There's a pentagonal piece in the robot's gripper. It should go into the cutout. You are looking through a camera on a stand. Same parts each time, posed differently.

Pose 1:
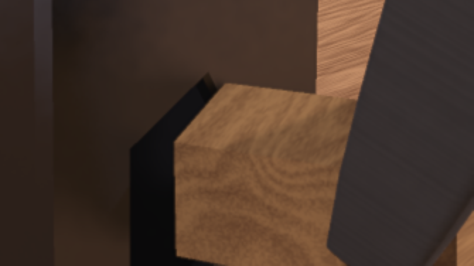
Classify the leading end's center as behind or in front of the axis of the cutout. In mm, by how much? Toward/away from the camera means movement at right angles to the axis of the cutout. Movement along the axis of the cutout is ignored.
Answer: behind, 5.2 mm
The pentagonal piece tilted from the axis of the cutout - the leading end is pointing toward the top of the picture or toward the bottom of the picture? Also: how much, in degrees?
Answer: down, 5°

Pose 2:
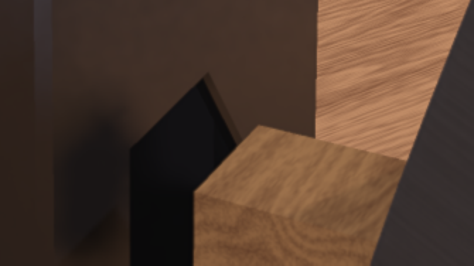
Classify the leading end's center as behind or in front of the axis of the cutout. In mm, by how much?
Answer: in front, 5.3 mm
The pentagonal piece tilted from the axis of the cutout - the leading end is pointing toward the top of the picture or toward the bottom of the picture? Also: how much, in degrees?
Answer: 0°

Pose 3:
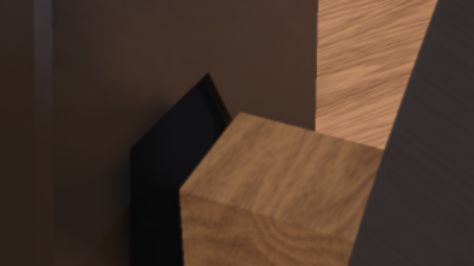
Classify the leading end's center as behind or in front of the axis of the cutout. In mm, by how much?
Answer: behind, 3.3 mm
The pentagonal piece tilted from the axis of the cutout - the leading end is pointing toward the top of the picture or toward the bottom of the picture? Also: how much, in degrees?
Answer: up, 1°
